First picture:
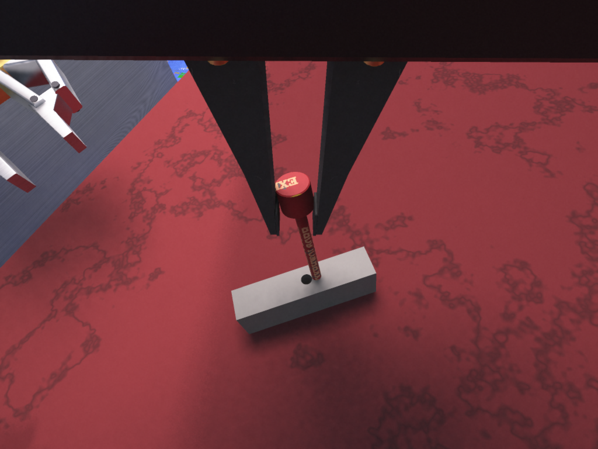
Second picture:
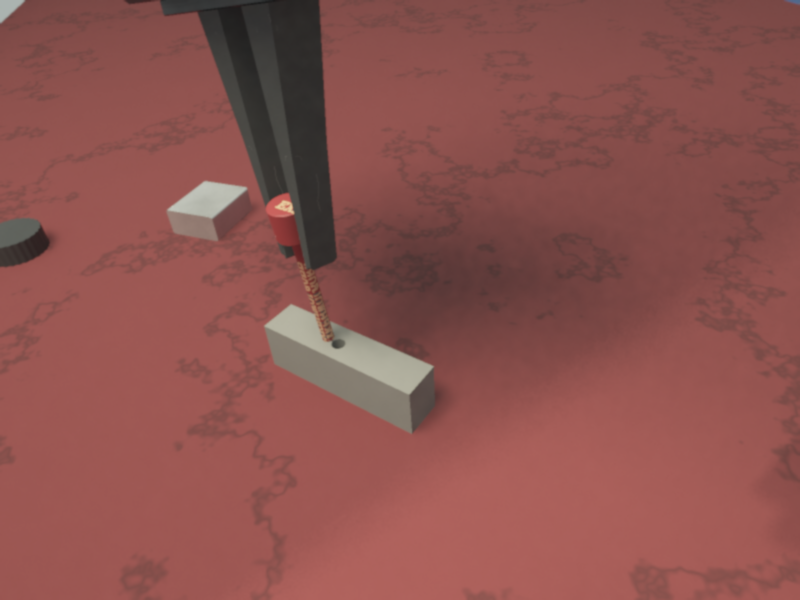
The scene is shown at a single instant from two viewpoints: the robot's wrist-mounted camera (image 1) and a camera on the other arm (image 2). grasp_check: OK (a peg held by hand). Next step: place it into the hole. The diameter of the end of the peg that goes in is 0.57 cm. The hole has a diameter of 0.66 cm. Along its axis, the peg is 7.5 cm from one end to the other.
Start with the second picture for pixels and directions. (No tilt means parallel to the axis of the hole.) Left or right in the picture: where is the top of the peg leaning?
Left
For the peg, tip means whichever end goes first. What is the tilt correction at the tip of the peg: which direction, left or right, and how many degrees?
Left, 5°
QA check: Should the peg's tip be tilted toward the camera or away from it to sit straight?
The tip should be tilted 3° toward the camera.
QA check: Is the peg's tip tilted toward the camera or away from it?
The tip is tilted 3° away from the camera.
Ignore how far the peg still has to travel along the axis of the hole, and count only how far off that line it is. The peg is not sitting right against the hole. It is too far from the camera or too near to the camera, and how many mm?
Too far from the camera, by 5 mm.
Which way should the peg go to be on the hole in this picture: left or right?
right
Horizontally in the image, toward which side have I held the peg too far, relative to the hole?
The left.
